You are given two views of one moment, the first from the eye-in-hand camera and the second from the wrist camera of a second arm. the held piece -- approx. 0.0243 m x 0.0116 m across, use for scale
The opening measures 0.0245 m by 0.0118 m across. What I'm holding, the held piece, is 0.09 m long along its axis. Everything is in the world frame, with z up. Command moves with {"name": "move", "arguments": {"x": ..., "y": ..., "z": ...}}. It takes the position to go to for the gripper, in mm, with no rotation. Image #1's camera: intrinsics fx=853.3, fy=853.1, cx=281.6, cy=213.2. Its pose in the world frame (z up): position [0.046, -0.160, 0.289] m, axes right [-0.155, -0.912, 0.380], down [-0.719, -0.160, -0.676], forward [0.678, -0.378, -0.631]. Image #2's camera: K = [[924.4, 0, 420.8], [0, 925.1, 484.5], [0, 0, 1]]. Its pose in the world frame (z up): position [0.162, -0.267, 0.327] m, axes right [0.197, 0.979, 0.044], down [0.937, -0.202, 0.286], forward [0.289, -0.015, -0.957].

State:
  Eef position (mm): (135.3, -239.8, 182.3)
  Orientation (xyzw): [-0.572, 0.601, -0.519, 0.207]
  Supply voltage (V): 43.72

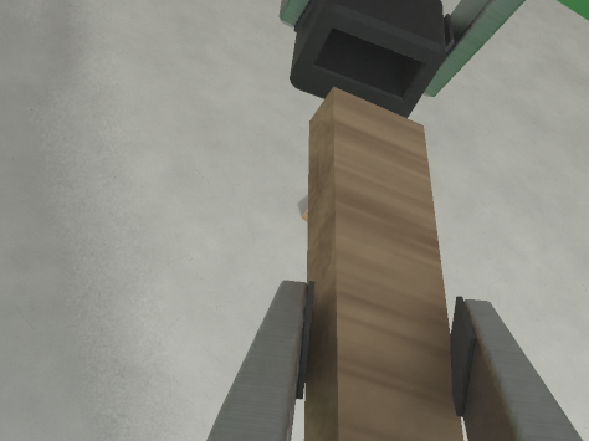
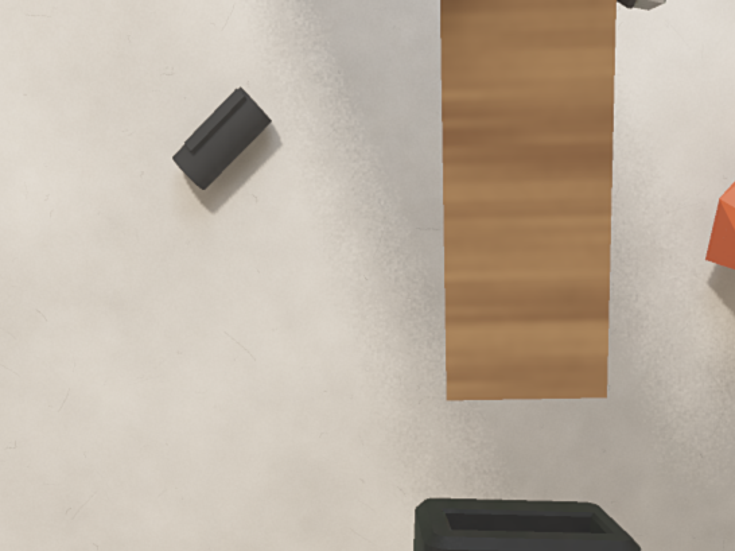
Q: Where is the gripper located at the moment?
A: (135.3, -239.8, 182.3)
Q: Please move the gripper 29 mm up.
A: {"name": "move", "arguments": {"x": 135.3, "y": -239.8, "z": 211.3}}
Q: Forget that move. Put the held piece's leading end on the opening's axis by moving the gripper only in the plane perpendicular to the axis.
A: {"name": "move", "arguments": {"x": 135.5, "y": -238.6, "z": 184.6}}
